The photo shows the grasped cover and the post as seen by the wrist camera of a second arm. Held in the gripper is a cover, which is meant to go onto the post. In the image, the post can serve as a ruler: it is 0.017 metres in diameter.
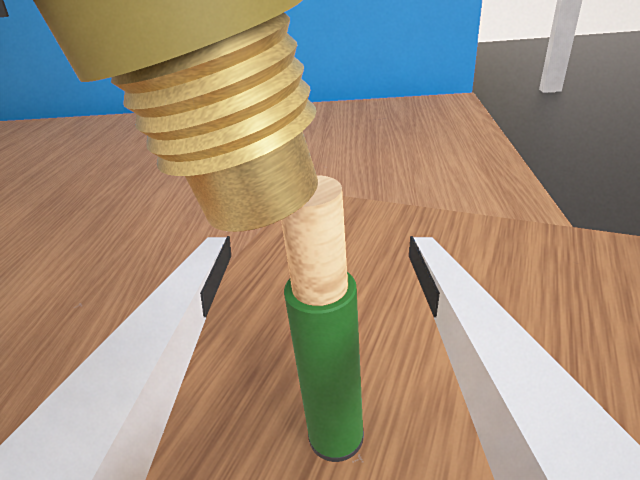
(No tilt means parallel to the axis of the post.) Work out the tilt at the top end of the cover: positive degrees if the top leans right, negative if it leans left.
-11°
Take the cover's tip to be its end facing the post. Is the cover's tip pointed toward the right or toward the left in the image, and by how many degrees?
Toward the right, 11°
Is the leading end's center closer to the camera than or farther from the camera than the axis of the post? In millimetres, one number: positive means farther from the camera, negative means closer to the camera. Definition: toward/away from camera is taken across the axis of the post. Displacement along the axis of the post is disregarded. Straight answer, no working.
-8
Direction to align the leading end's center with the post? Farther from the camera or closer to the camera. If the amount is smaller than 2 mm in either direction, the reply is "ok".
Farther
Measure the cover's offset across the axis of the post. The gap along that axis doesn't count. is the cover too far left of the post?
yes
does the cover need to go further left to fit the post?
no
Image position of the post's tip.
[309, 189]
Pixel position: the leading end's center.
[262, 197]
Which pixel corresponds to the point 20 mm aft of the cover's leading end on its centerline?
[230, 118]
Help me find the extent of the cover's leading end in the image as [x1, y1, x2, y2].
[207, 167, 318, 232]
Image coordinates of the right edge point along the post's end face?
[341, 185]
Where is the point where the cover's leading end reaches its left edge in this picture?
[207, 214]
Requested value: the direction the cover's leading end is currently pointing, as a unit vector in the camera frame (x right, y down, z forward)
[0.27, 0.79, 0.56]
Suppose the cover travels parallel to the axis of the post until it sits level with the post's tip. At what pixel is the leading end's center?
[265, 212]
